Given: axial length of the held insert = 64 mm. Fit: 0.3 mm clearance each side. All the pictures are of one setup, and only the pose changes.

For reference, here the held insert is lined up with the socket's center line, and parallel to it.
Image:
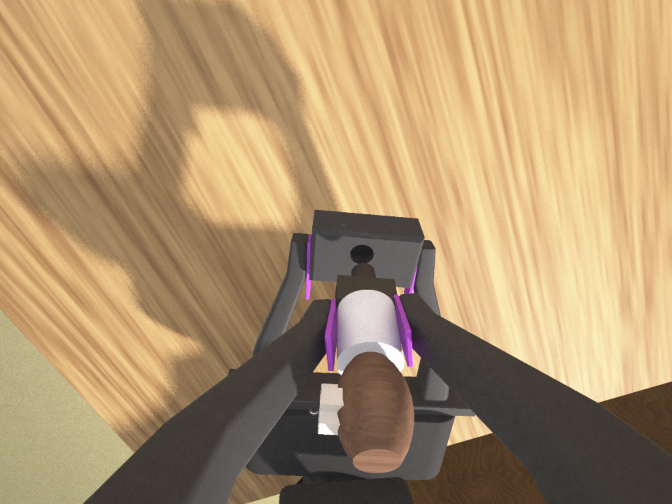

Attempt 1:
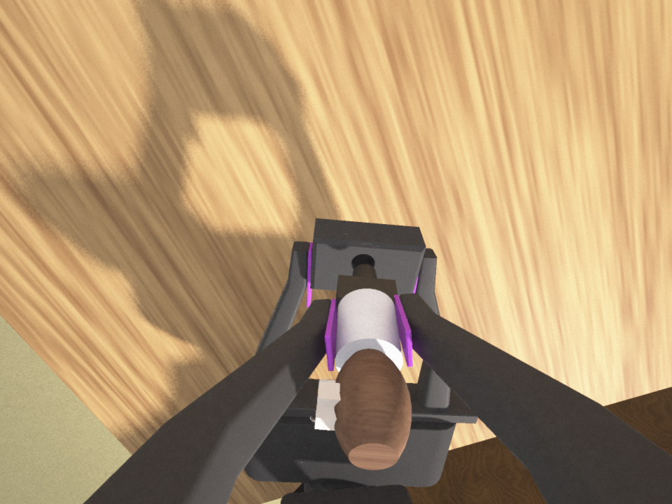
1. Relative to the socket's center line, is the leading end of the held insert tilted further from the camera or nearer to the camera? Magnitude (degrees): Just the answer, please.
Further, 2°
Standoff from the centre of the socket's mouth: 9 mm
